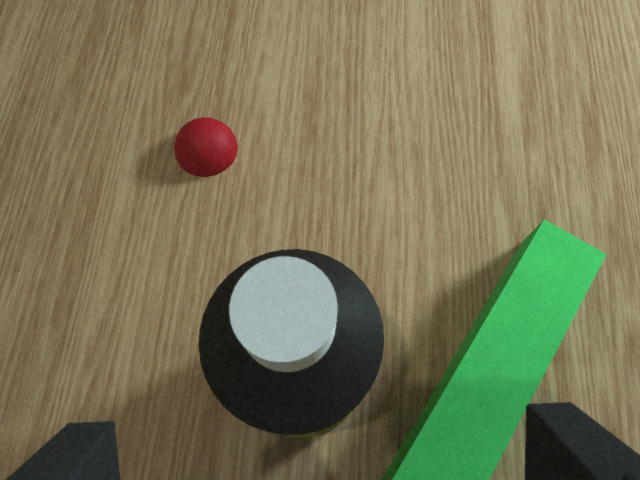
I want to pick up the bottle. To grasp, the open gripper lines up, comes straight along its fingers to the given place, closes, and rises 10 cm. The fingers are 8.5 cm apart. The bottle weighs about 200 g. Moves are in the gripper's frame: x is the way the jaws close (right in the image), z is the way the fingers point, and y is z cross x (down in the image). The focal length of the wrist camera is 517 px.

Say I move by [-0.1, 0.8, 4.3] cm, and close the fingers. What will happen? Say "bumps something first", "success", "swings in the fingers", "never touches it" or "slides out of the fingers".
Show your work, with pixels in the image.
Open fingertips: [172, 407] and [462, 395]
Their height above the table: 9.6 cm
Way in: clear.
The fingers overlap it by 0.3 cm from their tips.
They meet a corner or a slope.
That's too steep for friction to hold.
Answer: slides out of the fingers

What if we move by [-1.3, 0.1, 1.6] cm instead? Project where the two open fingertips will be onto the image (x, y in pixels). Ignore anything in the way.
[88, 433] and [442, 418]

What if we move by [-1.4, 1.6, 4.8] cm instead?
[134, 427] and [413, 415]

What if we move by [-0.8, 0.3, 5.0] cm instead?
[153, 383] and [431, 371]

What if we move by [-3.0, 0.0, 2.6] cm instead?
[41, 413] and [370, 400]
